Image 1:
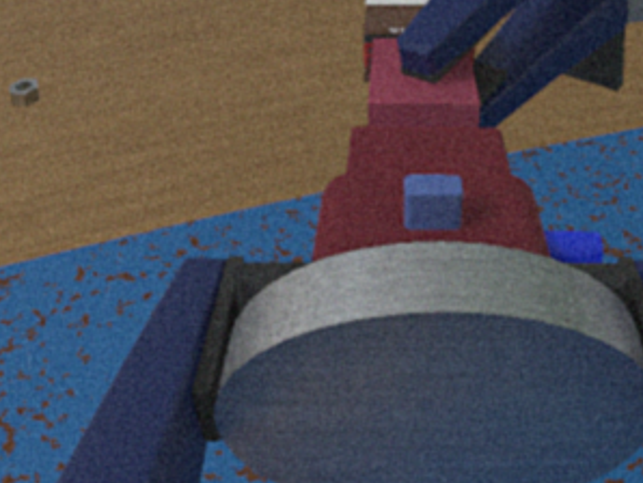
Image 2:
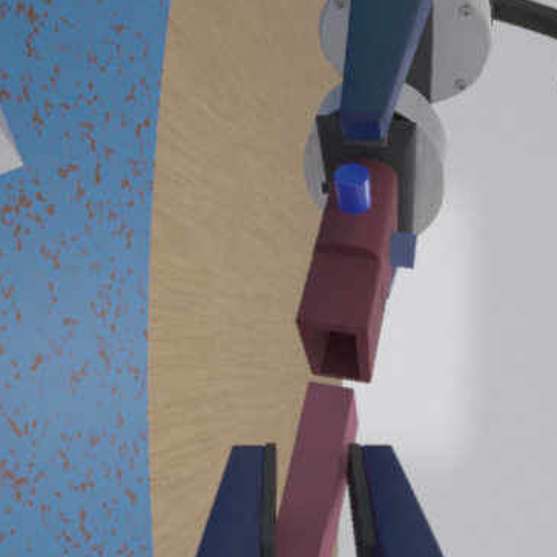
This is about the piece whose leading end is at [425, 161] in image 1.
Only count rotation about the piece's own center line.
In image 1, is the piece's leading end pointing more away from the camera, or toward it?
away
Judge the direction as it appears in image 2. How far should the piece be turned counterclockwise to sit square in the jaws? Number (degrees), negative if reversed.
0
